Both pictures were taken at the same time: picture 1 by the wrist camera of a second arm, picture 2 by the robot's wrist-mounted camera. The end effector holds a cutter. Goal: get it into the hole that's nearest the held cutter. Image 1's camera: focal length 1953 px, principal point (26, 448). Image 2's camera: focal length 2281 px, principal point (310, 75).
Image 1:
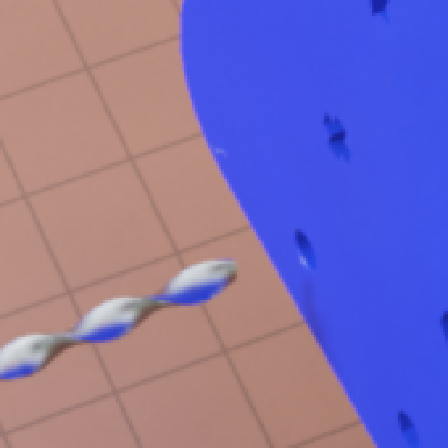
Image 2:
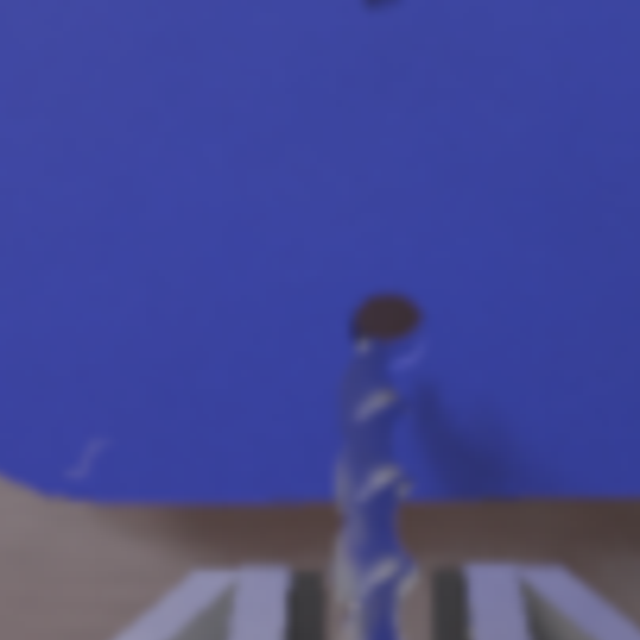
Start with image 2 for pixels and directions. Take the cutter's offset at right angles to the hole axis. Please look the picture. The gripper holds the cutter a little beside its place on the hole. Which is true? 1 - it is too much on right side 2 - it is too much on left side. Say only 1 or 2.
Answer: 2

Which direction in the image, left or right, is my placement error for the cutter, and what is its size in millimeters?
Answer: Left, 0.9 mm
